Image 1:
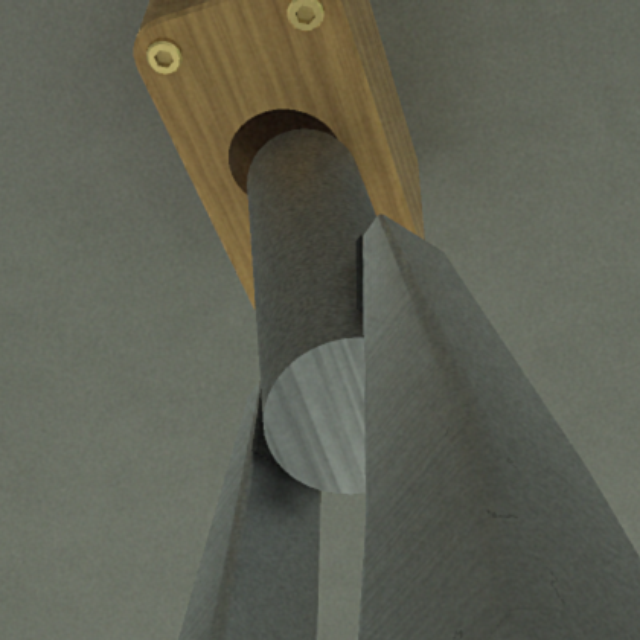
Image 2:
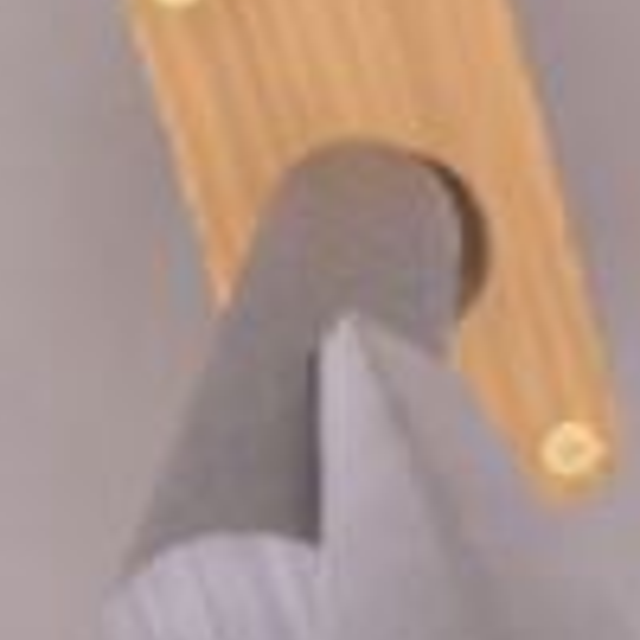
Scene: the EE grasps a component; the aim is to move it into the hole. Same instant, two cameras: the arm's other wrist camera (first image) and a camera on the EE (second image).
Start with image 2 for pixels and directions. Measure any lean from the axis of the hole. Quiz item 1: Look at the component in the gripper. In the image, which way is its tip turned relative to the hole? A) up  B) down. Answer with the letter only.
A

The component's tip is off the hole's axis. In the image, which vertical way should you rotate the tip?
Down

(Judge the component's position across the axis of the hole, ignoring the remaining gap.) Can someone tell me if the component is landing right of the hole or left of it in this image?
It's landing left of it.

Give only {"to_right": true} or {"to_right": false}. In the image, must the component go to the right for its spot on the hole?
{"to_right": true}

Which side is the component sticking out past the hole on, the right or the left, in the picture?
left

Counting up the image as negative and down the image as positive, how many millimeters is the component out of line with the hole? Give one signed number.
-1.9 mm

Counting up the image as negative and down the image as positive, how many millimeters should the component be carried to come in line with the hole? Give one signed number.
+1.9 mm

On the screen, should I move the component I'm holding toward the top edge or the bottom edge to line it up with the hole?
bottom

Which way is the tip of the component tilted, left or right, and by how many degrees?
Right, 6.5 degrees

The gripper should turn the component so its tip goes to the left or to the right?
So the tip goes to the left.

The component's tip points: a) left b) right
b
